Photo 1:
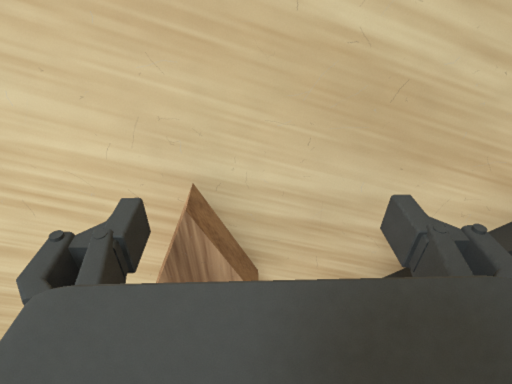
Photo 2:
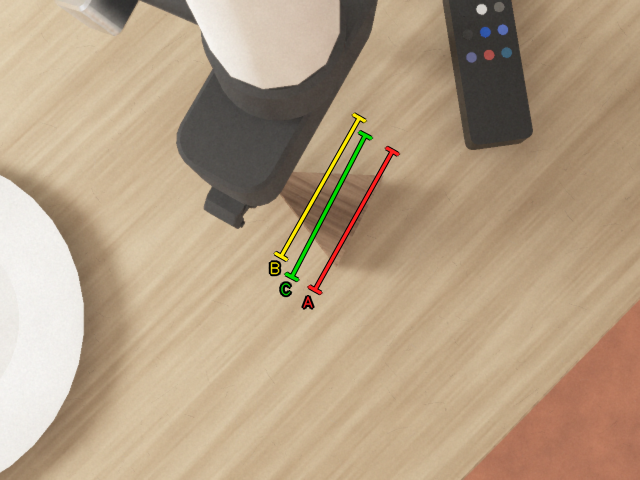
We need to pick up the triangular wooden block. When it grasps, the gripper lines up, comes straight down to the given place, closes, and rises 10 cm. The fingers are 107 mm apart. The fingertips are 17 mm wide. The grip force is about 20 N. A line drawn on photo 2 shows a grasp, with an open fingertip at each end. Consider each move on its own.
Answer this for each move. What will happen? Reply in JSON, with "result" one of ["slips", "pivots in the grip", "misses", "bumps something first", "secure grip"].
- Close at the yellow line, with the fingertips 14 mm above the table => {"result": "secure grip"}
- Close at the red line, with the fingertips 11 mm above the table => {"result": "secure grip"}
